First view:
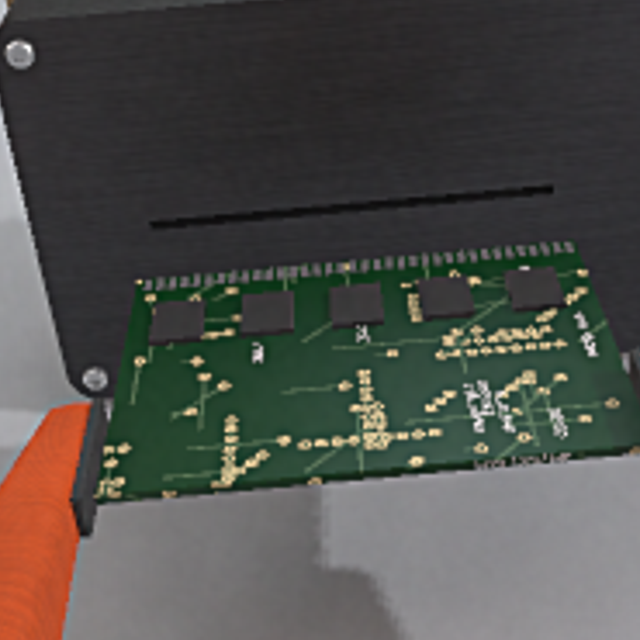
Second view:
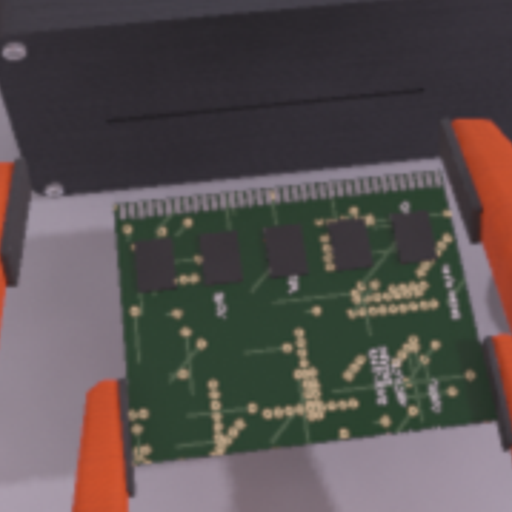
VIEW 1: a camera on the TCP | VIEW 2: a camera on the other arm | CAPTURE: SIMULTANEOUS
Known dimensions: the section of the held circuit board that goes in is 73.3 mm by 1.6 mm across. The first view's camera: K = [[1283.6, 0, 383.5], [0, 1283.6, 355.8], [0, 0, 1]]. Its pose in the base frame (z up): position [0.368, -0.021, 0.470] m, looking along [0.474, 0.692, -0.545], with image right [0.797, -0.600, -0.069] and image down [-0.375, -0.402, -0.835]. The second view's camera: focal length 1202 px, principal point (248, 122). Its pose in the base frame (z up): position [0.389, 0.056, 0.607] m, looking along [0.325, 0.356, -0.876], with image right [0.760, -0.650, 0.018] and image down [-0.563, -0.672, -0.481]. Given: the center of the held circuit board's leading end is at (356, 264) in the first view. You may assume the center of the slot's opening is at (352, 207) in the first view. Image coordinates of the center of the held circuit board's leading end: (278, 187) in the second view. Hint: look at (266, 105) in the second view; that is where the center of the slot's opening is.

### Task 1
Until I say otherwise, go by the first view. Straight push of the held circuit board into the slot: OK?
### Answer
Yes. It's lined up and straight, so slide it straight in.
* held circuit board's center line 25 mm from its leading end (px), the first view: (364, 343)
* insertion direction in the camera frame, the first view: [-0.06, -0.54, 0.84]
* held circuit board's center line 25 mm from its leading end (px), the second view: (294, 293)
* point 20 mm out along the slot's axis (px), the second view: (278, 183)
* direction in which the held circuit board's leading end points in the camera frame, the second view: [-0.12, -0.87, 0.48]
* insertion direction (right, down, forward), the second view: [-0.12, -0.87, 0.48]
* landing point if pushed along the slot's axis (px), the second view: (266, 106)
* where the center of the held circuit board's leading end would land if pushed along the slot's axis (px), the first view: (351, 208)
